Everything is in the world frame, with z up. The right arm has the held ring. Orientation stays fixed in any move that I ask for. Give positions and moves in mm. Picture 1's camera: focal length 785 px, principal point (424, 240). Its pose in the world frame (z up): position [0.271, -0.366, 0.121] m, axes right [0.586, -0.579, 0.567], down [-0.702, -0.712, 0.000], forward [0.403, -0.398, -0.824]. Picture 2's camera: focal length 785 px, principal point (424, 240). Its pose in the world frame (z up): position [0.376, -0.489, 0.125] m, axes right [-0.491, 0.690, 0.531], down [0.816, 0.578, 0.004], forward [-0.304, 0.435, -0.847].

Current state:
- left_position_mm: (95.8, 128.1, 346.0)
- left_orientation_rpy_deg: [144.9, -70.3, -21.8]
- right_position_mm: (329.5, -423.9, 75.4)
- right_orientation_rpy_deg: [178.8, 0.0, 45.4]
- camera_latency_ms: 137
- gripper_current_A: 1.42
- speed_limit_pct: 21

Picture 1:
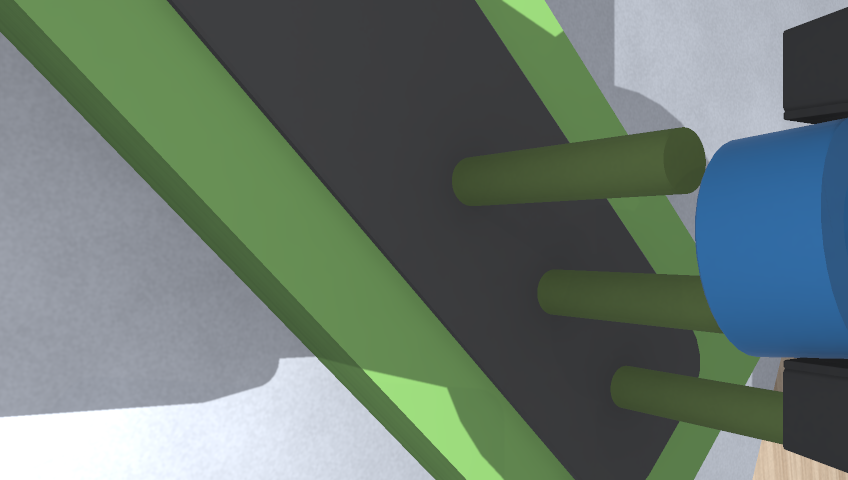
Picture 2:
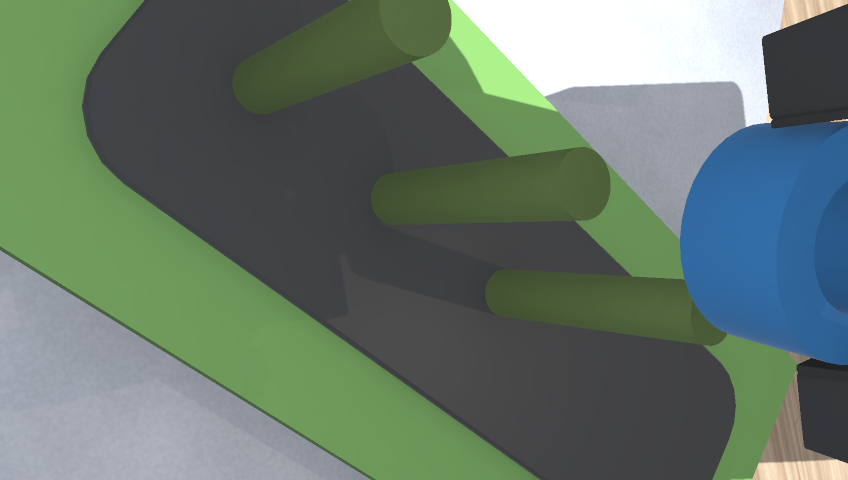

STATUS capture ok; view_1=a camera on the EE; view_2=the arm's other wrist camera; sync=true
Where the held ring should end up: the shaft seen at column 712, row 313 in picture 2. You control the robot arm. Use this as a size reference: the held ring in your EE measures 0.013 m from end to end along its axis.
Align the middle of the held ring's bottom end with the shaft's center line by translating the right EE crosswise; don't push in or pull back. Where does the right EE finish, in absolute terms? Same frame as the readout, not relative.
(336.4, -416.0, 75.4)
